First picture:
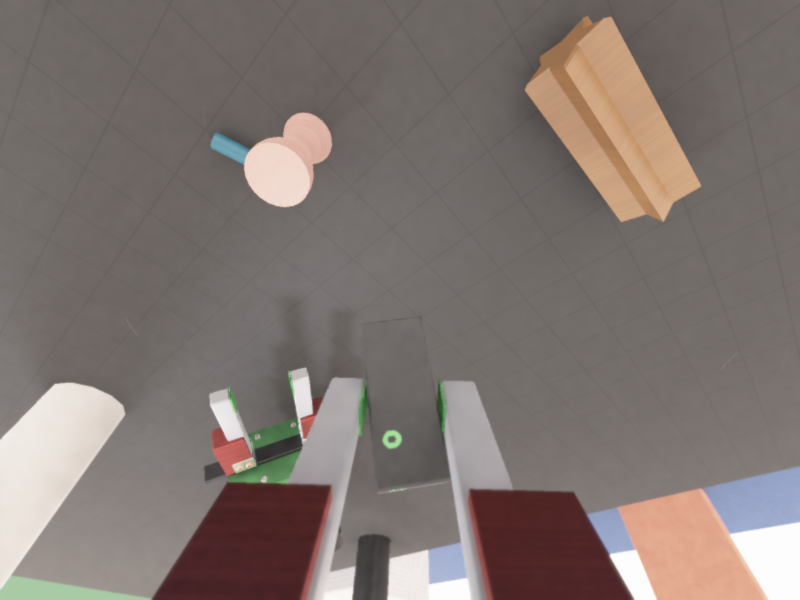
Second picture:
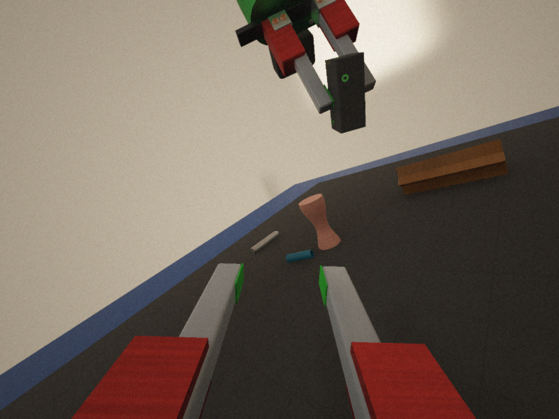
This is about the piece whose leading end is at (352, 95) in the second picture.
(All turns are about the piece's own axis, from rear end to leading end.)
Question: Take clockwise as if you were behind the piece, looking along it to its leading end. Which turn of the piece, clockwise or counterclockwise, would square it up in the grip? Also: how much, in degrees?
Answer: Clockwise, 10°
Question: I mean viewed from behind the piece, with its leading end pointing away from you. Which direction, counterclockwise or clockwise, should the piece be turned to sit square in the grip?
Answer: Clockwise
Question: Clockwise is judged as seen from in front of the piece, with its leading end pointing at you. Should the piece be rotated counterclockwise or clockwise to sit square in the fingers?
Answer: Counterclockwise
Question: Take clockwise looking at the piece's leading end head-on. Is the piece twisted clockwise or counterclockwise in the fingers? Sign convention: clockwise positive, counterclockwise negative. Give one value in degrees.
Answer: 10
